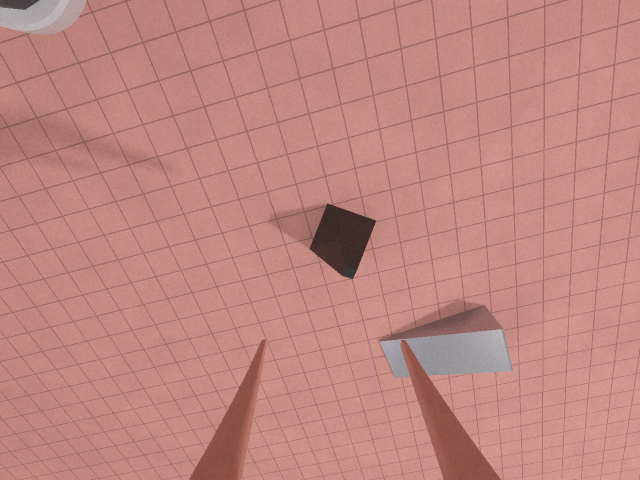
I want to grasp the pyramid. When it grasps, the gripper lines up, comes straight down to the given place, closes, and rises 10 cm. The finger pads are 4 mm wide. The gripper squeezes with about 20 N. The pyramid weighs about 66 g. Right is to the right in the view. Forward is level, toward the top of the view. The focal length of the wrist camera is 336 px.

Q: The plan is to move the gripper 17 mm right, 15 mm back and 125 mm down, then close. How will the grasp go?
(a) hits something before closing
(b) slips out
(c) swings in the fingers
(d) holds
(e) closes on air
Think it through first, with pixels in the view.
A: Open fingertips: (308, 252) and (383, 253)
Their height above the table: 50 mm
Way in: clear.
The fingers overlap it by 24 mm from their tips.
Width at the pads: 23 mm
Once gripped, the pads press on it about 25° from head-on.
Weight: about 66 g
Center of mass: (344, 244), 5 mm horizontally from the middle of where it's gripped
The pads can hold that.
Answer: d
